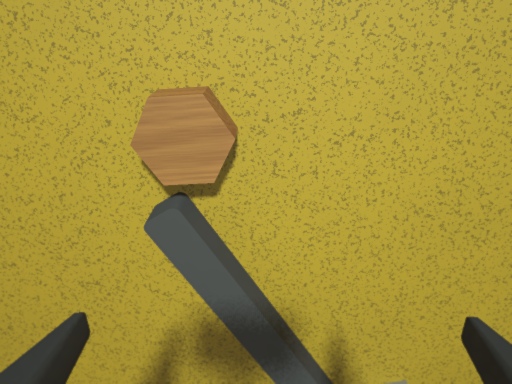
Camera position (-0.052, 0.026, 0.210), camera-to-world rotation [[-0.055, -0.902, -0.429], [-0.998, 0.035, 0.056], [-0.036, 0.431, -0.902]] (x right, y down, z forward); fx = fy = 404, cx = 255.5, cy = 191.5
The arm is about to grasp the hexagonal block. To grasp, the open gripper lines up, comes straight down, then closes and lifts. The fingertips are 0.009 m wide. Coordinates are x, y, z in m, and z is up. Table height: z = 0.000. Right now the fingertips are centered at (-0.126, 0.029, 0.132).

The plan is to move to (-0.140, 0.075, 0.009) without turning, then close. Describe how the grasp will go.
A finger catches its edge, and pushes it aside.

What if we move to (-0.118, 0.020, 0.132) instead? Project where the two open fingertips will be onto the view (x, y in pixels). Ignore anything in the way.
(116, 296) and (508, 300)

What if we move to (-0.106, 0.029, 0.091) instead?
(124, 186) and (419, 186)

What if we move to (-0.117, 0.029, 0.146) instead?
(51, 338) and (499, 344)

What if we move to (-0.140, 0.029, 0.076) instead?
(154, 248) and (395, 249)

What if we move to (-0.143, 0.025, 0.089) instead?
(156, 274) and (415, 276)

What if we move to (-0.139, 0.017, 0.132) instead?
(140, 359) and (499, 364)
